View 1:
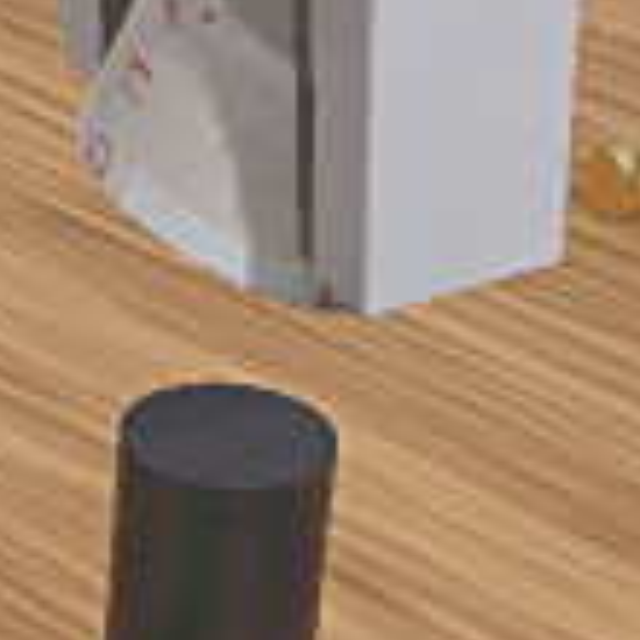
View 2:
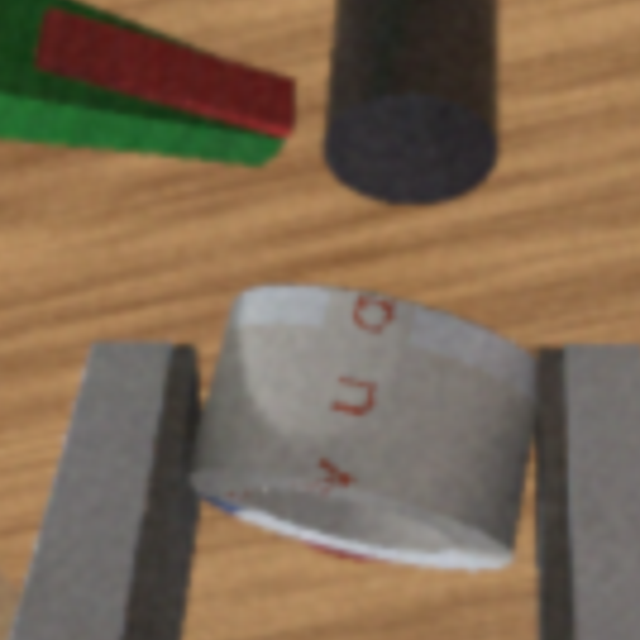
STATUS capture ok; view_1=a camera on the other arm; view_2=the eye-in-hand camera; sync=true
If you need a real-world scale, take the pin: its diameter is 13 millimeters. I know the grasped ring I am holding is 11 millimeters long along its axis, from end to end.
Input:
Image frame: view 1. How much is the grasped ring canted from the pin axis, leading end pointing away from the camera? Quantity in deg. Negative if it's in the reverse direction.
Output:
+1
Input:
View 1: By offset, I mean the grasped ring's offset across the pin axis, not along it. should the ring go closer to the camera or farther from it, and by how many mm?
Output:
farther from the camera, 1.1 mm
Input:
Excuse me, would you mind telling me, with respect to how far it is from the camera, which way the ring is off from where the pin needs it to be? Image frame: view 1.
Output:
Too near the camera
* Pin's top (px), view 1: [228, 433]
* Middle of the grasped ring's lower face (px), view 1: [247, 204]
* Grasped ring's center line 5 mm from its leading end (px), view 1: [286, 130]
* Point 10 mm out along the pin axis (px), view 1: [242, 280]
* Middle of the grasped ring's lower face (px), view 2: [387, 338]
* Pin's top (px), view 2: [410, 151]
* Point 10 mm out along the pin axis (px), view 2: [405, 274]
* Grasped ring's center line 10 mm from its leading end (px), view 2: [351, 502]
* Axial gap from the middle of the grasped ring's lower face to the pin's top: 15.2 mm
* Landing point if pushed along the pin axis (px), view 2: [397, 146]
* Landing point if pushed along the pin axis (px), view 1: [226, 442]
